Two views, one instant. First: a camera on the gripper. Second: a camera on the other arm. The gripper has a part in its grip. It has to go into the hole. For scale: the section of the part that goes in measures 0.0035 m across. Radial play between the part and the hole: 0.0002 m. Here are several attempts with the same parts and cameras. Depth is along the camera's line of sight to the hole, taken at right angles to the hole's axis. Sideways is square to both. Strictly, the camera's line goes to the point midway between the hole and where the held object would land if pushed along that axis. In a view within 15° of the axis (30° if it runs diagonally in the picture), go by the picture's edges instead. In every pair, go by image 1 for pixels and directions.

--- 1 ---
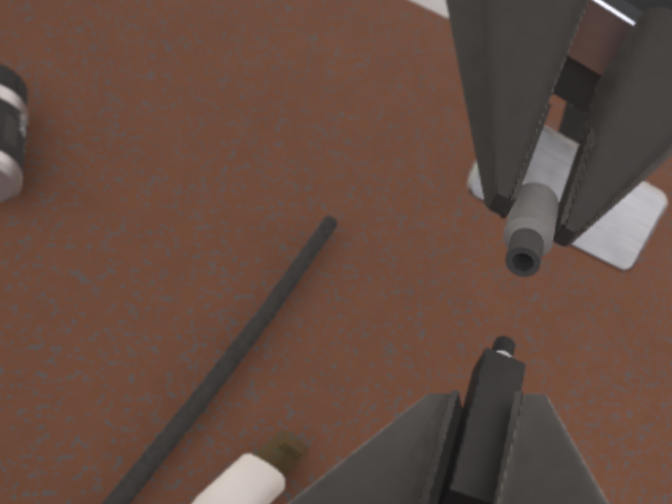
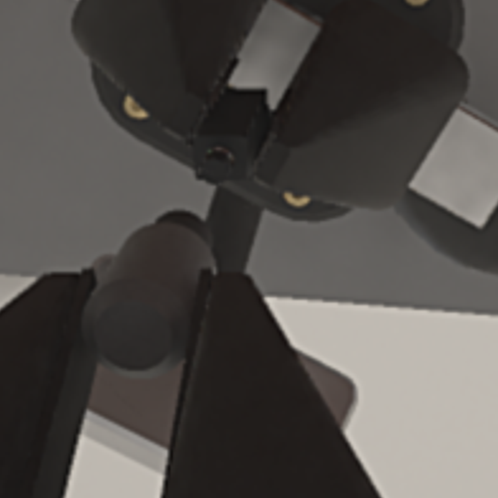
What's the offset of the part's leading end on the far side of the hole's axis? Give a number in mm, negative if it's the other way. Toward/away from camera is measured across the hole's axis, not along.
0.0
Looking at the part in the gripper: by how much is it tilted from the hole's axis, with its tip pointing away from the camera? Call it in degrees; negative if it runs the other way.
0
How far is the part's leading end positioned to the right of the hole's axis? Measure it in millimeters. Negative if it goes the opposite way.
0.0

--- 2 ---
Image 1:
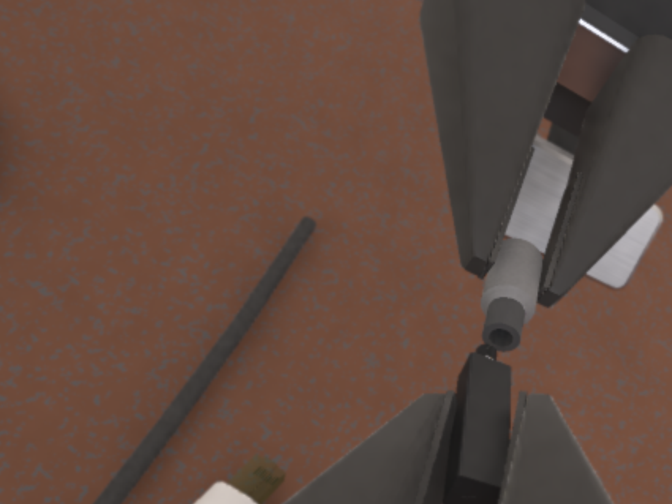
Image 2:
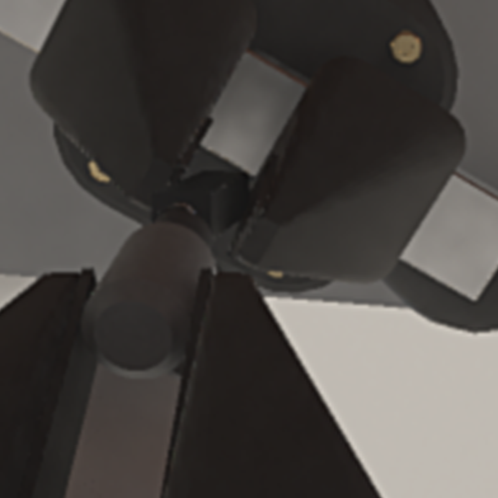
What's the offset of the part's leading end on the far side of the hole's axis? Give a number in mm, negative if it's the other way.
-0.5
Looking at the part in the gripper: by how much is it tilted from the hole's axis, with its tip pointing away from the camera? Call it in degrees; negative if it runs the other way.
+11
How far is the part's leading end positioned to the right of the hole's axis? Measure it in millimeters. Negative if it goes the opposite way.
-1.9

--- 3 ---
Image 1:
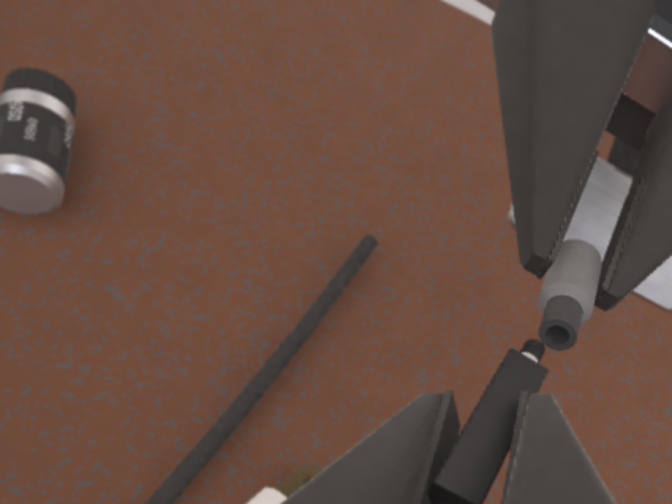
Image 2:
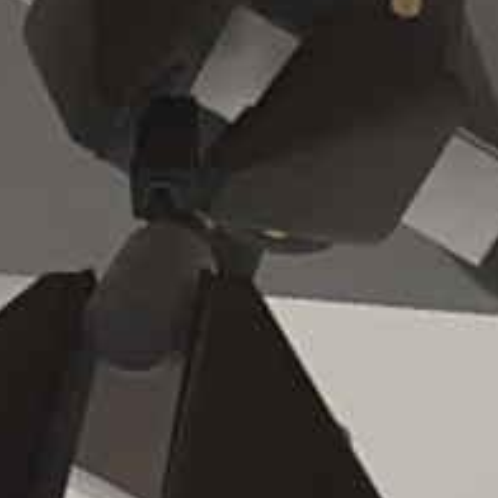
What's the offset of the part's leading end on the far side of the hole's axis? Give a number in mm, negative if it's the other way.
+1.0
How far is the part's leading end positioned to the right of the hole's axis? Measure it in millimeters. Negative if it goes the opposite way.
-3.0

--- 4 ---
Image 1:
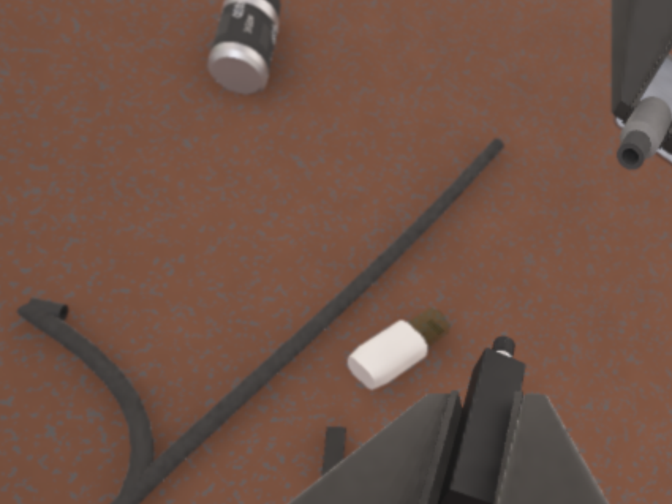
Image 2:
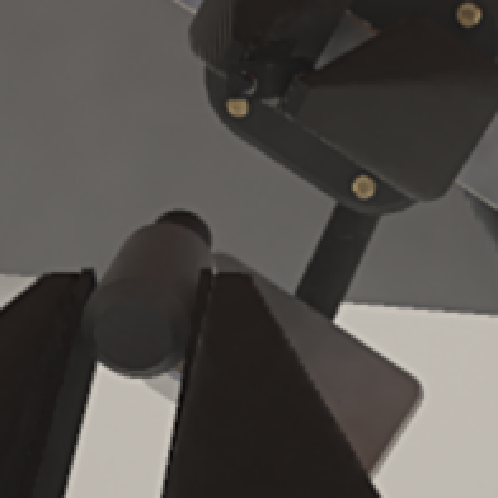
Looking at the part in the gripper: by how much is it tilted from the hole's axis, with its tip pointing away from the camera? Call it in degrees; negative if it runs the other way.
+8
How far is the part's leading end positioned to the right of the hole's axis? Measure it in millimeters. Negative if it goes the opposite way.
-2.9

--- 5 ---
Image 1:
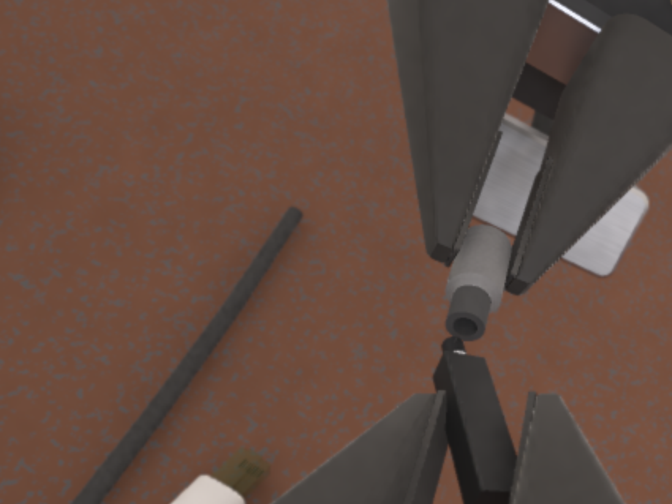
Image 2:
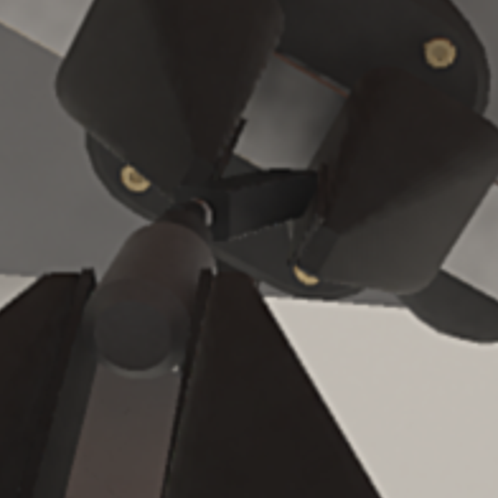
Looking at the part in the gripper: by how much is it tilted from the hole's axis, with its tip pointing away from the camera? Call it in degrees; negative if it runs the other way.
+9
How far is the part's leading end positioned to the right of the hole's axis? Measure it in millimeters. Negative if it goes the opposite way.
-1.2
